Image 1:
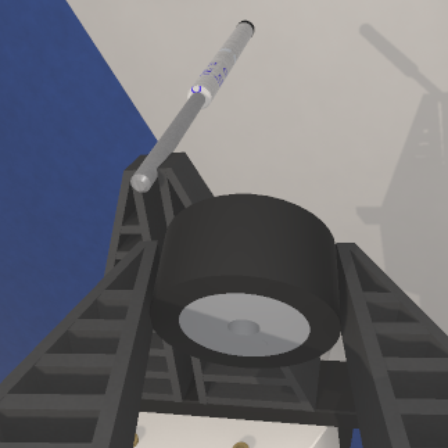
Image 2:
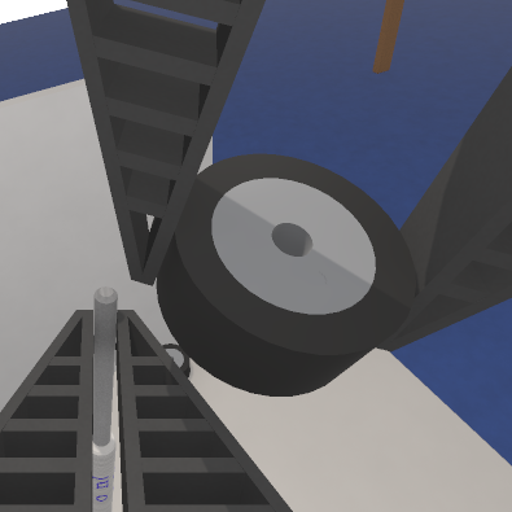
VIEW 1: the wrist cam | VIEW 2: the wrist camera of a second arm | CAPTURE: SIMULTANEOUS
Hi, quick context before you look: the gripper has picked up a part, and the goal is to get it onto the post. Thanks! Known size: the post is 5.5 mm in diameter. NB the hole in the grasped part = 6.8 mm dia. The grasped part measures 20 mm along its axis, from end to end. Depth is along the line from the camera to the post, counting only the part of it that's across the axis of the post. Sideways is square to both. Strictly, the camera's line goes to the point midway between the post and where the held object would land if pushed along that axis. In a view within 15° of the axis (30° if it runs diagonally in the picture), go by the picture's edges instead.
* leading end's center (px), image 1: (249, 246)
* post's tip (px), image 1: (139, 185)
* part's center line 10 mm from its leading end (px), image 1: (246, 284)
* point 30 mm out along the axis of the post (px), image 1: (87, 260)
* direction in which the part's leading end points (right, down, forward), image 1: [0.09, -0.69, 0.72]
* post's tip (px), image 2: (106, 291)
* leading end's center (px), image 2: (254, 295)
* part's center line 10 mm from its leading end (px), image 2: (271, 269)
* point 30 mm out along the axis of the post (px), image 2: (109, 179)
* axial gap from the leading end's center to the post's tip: 11 mm
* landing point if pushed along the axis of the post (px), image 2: (244, 333)
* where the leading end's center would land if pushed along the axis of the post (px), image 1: (256, 220)
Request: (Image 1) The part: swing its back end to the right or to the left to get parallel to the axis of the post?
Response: left
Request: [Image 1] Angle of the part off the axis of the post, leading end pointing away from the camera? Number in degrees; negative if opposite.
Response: -14
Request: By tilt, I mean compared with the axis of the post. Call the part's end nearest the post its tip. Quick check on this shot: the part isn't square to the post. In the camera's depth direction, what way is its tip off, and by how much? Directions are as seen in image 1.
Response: Toward the camera, 14°
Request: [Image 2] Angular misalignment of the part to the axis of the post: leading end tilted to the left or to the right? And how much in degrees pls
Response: 7° left
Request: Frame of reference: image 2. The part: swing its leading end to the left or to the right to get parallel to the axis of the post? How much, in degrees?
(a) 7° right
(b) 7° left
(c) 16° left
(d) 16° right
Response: a
